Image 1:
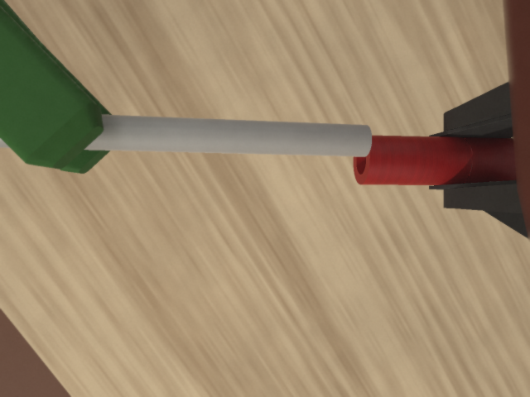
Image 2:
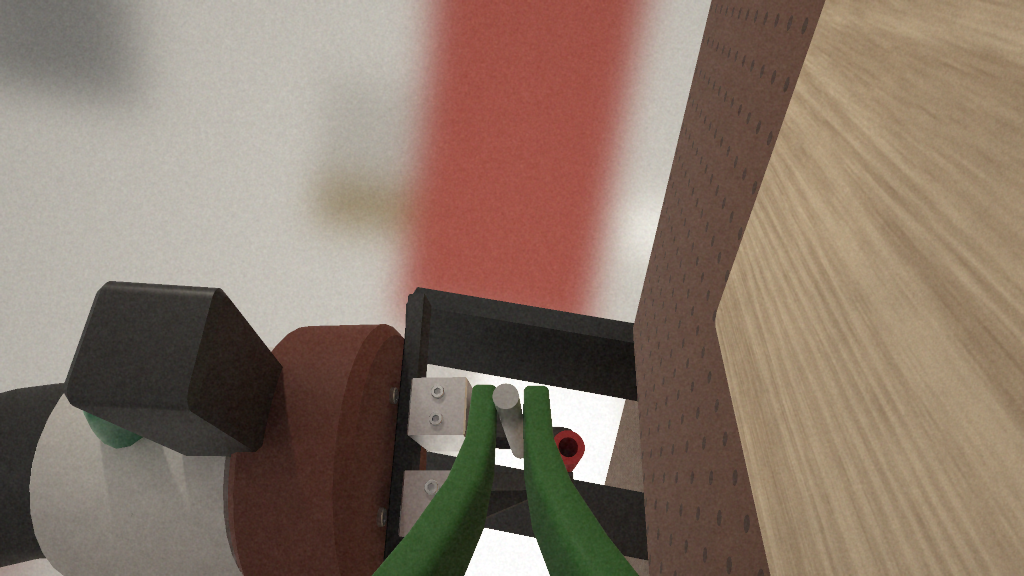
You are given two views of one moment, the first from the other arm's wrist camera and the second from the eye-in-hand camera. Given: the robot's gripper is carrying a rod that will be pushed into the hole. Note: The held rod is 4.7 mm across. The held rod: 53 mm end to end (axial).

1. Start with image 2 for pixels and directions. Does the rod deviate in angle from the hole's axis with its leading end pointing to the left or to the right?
right

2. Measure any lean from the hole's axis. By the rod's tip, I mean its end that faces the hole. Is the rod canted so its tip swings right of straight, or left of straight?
Right

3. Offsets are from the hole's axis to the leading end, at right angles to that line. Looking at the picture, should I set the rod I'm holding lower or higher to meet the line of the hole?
higher

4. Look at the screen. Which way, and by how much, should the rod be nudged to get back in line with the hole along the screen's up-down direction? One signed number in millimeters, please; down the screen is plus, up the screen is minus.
-1.3 mm

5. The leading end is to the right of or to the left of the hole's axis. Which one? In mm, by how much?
12.7 mm left

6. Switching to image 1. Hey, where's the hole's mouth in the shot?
(361, 160)

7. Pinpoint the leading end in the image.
(365, 140)

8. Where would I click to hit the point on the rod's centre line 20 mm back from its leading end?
(229, 136)

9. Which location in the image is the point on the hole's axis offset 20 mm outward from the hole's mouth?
(249, 158)

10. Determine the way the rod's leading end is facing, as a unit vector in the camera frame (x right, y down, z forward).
[0.98, 0.01, 0.17]

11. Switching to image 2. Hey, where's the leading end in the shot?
(520, 449)

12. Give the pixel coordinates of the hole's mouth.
(568, 447)

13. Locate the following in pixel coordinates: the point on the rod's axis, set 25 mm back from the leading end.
(515, 429)

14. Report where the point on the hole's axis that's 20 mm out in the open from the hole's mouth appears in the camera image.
(576, 431)

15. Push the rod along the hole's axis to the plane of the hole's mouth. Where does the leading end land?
(520, 452)

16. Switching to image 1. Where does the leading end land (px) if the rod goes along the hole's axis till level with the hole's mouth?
(390, 141)

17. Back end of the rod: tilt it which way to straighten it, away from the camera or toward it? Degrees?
Away from the camera, 4°

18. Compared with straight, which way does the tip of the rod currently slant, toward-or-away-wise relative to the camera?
Away from the camera
